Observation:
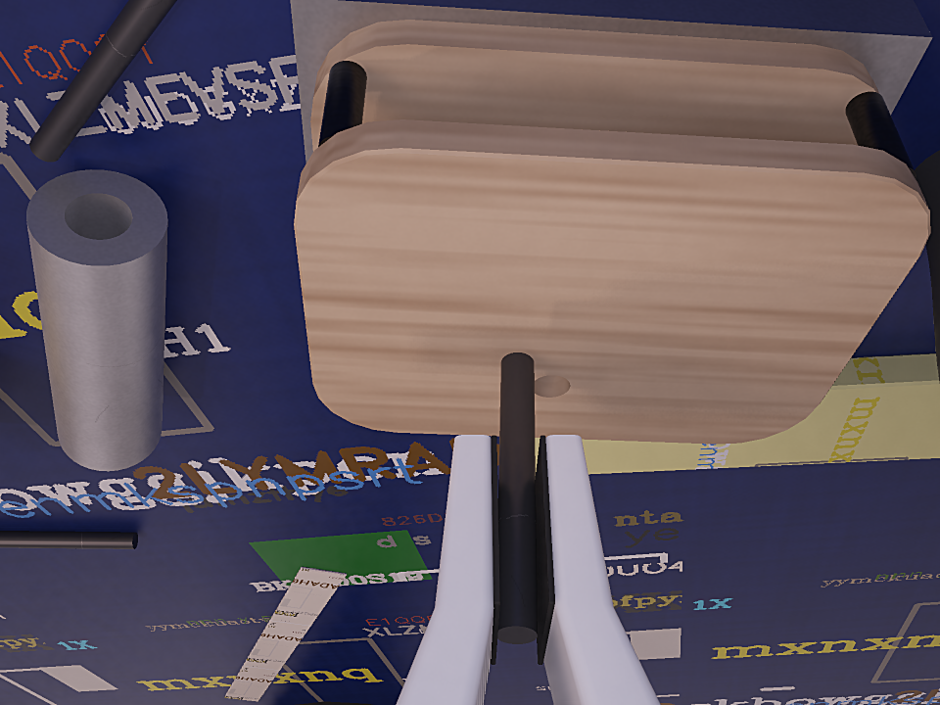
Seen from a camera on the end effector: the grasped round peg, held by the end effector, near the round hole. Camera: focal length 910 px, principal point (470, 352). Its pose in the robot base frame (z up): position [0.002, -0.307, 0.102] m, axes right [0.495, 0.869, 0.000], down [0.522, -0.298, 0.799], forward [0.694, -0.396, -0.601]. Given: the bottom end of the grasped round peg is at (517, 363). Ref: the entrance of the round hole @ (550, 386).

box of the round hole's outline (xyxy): [531, 375, 570, 397]
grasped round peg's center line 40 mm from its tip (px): (516, 612)
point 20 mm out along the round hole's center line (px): (558, 501)
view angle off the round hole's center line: 55 degrees
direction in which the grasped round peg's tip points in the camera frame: [0.04, -0.75, 0.66]
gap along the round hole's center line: 0.4 mm
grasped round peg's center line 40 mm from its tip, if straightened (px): (527, 623)
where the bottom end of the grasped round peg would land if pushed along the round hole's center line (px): (517, 361)
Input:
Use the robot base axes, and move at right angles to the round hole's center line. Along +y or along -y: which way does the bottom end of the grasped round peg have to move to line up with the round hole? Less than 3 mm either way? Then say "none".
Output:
none
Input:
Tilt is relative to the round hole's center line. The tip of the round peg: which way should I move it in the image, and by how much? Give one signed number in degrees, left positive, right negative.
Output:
2°
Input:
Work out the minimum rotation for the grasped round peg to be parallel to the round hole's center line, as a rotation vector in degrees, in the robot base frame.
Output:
[0, 5, 0]
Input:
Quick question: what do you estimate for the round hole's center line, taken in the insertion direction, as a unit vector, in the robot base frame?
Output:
[0.00, 0.00, -1.00]
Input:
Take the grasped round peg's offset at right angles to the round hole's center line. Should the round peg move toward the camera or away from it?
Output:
away
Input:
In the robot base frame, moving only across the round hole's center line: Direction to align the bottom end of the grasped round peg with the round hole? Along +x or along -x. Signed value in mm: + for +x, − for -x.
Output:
8.5
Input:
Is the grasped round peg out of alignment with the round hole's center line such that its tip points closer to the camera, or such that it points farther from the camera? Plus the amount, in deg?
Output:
farther, 5 degrees
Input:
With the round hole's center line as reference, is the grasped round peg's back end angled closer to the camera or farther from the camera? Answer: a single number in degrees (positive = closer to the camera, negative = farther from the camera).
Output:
5
